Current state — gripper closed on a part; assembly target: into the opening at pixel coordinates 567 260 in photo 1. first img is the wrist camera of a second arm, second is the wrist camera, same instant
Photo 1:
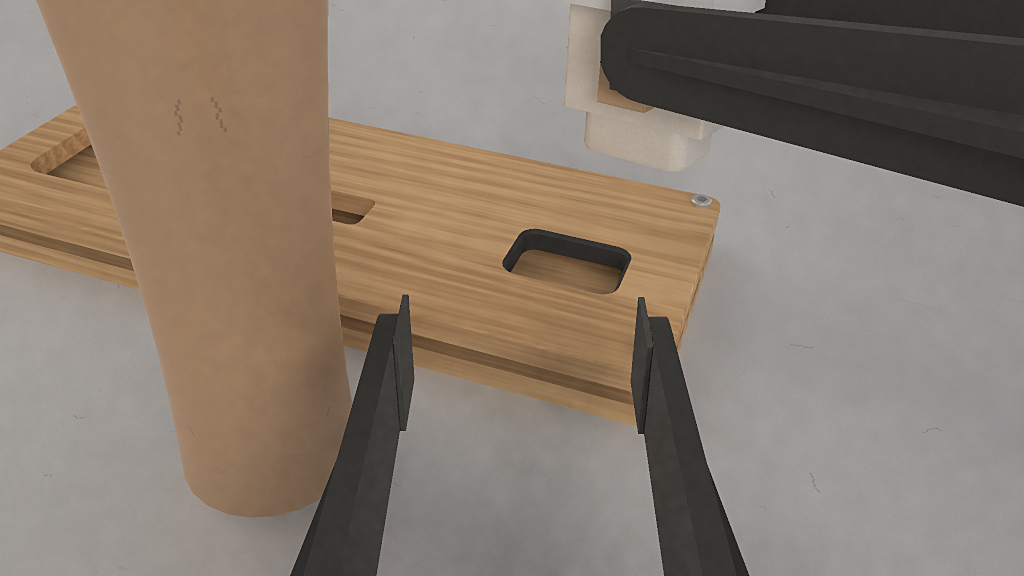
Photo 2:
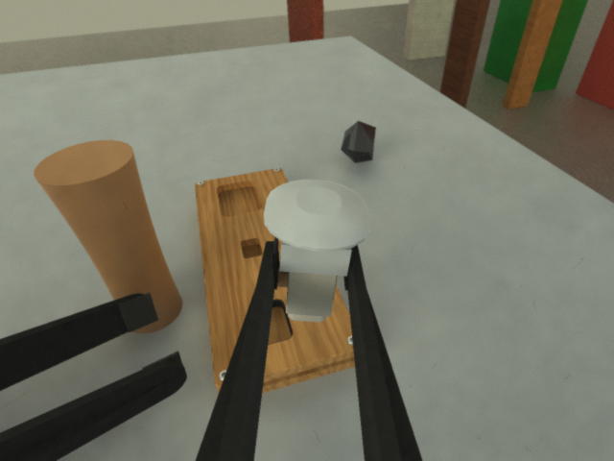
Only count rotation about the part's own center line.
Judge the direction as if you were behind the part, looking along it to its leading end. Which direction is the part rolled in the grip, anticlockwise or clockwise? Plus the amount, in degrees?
0°
